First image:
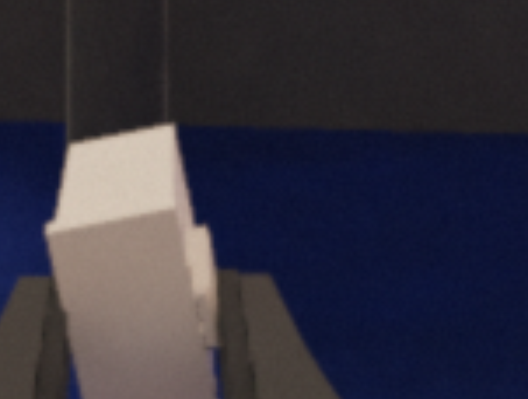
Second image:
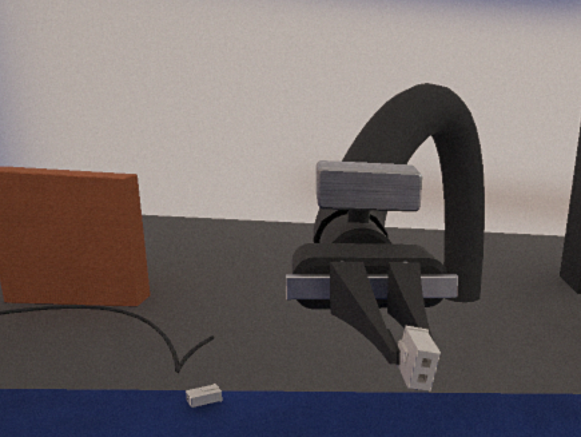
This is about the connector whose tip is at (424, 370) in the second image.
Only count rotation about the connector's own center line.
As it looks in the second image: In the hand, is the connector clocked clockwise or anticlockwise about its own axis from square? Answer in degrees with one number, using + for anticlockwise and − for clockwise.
-11
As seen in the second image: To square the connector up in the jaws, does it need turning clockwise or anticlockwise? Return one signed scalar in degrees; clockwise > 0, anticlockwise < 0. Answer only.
-11
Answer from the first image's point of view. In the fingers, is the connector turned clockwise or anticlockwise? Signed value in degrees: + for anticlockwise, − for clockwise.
11
